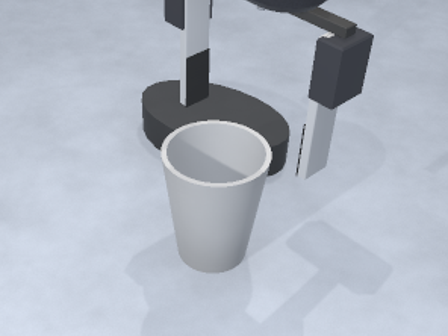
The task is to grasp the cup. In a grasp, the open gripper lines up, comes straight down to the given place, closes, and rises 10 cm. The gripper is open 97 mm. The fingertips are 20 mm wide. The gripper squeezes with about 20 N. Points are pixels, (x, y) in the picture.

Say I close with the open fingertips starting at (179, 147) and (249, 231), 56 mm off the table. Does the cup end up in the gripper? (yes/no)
yes
